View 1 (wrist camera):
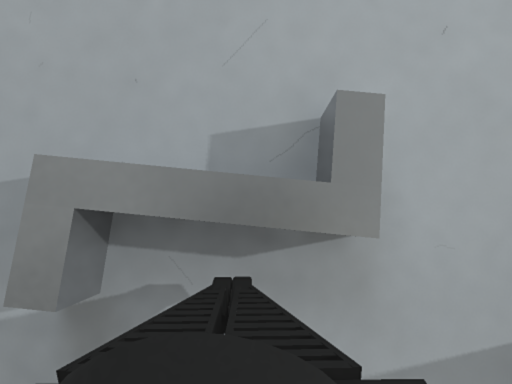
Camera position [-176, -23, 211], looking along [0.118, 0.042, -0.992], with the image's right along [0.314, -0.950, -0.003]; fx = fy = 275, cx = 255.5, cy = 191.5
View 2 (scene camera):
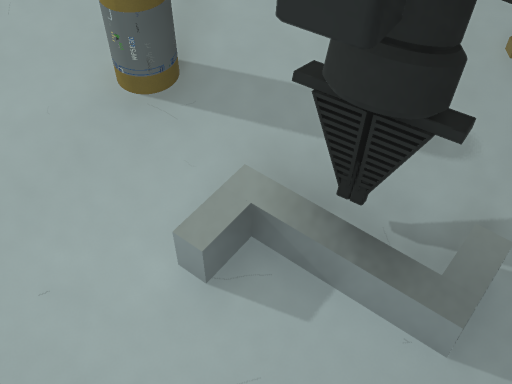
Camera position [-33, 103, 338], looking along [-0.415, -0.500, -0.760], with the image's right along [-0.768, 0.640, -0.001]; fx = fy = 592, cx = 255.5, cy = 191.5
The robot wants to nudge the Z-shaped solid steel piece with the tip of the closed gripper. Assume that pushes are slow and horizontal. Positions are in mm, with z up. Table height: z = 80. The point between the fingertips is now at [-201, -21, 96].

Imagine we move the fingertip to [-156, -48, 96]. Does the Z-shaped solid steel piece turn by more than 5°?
Yes

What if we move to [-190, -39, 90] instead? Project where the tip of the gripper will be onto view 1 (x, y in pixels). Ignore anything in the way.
[283, 268]

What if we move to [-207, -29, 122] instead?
[244, 327]
